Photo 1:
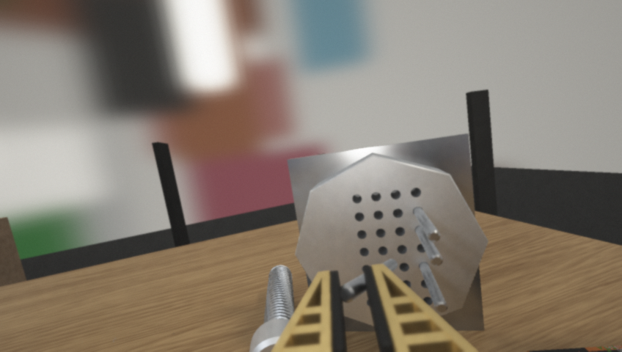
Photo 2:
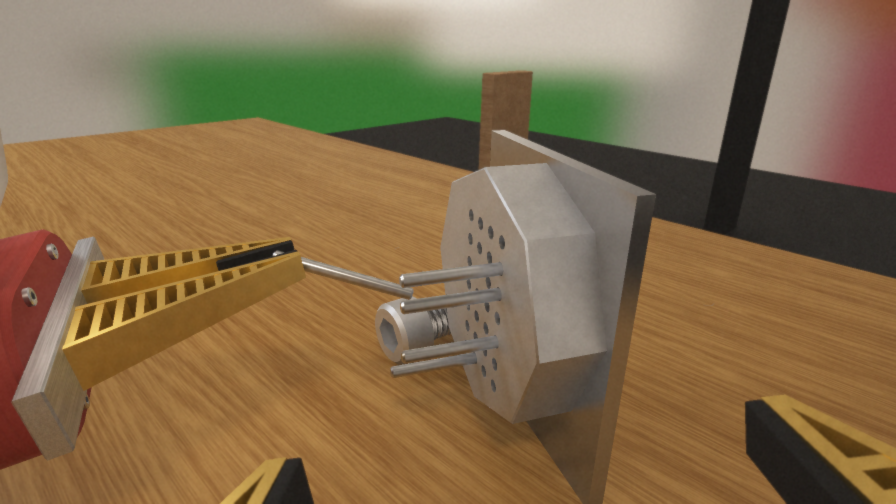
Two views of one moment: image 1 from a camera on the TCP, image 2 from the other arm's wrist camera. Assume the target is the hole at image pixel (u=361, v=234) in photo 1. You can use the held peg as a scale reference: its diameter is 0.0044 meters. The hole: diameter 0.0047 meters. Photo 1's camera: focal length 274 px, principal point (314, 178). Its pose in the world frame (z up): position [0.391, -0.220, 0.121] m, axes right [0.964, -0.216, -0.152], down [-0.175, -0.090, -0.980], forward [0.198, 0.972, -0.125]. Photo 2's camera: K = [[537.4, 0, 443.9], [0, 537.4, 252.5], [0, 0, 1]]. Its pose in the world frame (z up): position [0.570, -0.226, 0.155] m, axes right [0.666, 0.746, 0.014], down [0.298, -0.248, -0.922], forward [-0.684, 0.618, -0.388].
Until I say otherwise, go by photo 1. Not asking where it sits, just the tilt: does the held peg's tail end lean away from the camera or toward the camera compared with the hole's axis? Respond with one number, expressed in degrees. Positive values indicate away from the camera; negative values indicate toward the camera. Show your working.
Tip at (392, 264)
30 mm back along its center line: (369, 279)
If it were straight, that would be at (401, 309)
The difference has a component of 25.1 px toward the camera
At about 3.01 px/mm, that's 25.1 / 3.01 = 8.3 mm
Its tail end leans asin(8.3 / 30) = 16° that way, so its tip points away from the camera
So: -16

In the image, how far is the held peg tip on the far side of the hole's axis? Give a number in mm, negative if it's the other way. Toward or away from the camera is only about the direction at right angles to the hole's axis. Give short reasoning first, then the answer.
Photo 1: tip at (392, 264), hole at (361, 234)
Photo 2: tip at (412, 294), hole at (469, 261)
Let g be the gap along the axis, d the offset away from photo 1's camera, and s the offset to the right in photo 1
s ≈ 12.6 mm
In photo 1 it looks 10.6 mm out along the axis: 0.35 g + 0.93 d - 0.12 s = 10.6
In photo 2 it looks 21.4 mm out along the axis: 0.94 g + 0.16 d - 0.29 s = 21.4
Solving: g = 26.1 mm, d = 3.2 mm
So: 3.2
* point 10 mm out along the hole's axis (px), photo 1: (361, 242)
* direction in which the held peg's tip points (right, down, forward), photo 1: [0.49, 0.11, 0.86]
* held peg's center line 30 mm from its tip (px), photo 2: (328, 271)
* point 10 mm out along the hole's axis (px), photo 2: (444, 264)
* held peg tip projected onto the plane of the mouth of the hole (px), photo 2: (481, 285)
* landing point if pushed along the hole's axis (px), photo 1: (387, 240)

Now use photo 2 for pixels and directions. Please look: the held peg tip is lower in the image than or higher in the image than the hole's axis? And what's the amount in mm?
lower, 9.2 mm

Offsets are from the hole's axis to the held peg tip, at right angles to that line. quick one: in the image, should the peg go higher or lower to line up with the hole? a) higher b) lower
a
